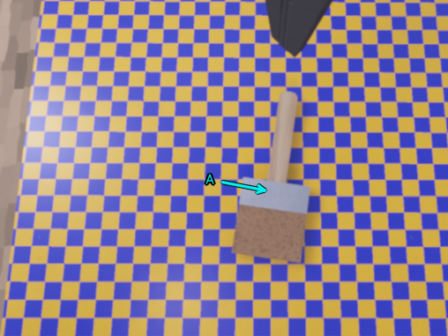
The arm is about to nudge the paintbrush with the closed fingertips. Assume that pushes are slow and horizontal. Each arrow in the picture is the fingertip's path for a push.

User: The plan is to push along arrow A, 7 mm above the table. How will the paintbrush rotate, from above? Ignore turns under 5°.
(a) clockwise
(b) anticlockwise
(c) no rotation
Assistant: c
